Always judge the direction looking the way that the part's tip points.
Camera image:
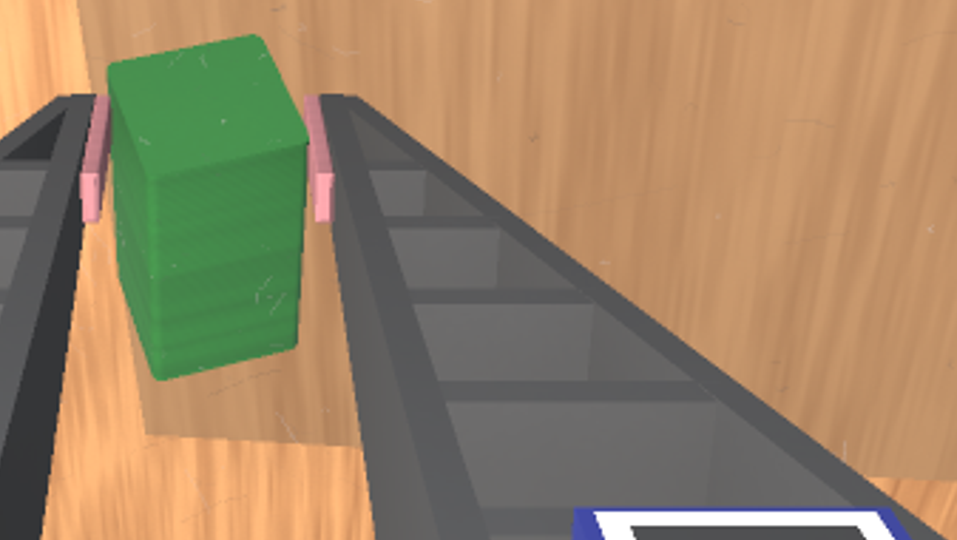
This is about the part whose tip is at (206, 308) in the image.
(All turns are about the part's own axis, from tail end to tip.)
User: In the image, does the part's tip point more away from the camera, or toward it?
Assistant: away
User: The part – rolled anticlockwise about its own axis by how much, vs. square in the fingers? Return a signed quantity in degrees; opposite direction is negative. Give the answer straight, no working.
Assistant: +17
